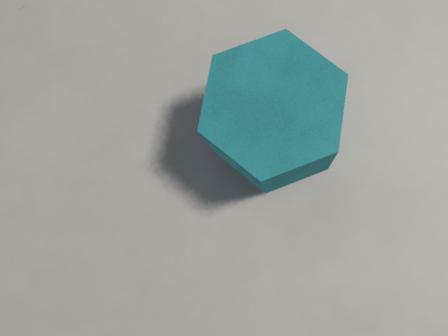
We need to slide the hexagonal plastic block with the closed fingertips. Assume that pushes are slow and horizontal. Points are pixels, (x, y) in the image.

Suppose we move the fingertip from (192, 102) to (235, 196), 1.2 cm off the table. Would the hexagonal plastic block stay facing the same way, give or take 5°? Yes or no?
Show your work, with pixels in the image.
In the image, it goes mostly down.
The center of mass is at (275, 117). Projected to the push's height, it's at (275, 122).
The push's line passes left of the center of mass.
Pushing down, left of the center of mass, turns it counterclockwise.
Answer: No
